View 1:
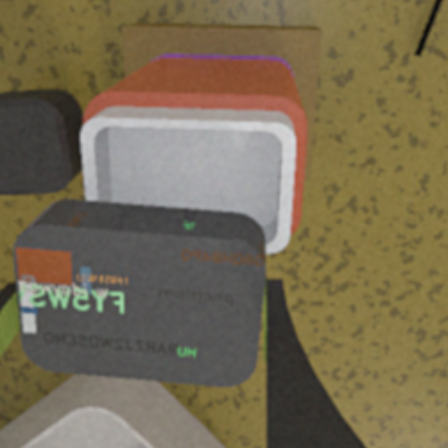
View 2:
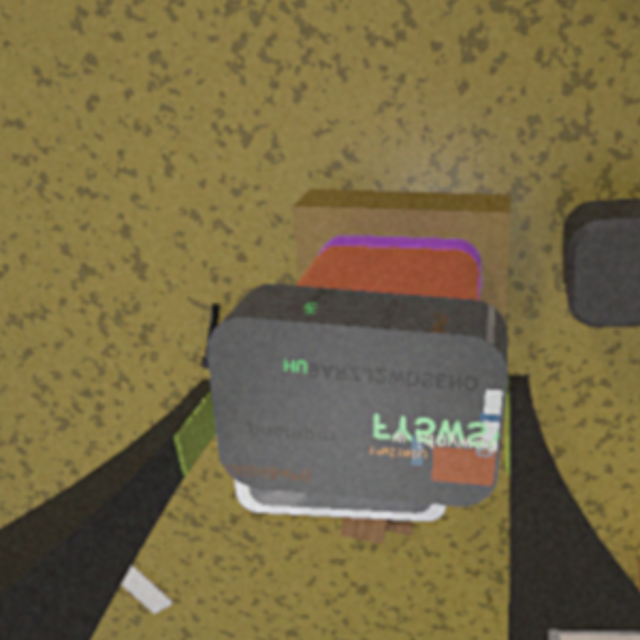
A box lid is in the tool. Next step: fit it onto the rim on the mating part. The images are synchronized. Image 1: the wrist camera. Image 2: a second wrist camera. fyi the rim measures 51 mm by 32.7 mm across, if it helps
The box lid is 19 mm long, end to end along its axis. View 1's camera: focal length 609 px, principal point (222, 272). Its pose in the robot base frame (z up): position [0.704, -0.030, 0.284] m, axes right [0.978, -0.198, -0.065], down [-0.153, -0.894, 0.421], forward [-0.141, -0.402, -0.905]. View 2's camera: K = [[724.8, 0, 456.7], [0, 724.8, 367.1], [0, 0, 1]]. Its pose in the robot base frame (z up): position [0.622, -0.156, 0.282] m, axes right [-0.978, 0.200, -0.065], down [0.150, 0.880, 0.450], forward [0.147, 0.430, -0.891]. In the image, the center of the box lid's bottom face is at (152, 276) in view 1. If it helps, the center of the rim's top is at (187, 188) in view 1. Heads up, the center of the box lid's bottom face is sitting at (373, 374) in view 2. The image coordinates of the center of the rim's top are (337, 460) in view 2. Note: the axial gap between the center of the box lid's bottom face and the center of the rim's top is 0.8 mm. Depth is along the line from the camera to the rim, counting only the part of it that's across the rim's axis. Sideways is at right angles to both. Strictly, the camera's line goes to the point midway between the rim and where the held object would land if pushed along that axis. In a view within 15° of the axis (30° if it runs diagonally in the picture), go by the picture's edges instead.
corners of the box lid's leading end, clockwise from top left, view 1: (38, 195), (268, 214), (255, 349), (48, 331)
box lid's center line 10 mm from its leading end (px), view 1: (145, 293)
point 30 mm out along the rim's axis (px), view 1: (170, 232)
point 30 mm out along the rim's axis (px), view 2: (305, 546)
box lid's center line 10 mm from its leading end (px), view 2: (364, 396)
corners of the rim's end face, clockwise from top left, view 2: (222, 395), (446, 404), (445, 521), (239, 510)
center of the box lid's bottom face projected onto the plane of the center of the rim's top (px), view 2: (373, 372)
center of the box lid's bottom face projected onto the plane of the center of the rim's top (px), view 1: (152, 274)

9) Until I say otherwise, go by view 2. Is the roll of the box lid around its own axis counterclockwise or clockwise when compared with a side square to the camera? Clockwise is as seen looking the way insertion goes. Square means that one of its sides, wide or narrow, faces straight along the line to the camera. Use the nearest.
counterclockwise

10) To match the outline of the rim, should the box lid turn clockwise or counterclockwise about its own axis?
counterclockwise

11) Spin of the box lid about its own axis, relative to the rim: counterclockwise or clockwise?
clockwise

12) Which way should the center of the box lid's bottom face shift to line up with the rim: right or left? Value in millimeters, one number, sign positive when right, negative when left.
-1

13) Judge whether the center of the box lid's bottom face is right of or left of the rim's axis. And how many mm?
1 mm right

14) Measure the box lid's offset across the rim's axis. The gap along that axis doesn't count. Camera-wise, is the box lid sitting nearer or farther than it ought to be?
nearer

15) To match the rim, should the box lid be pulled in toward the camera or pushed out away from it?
Pushed out

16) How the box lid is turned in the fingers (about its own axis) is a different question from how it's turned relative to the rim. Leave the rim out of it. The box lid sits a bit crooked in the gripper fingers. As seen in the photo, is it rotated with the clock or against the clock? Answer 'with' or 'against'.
with
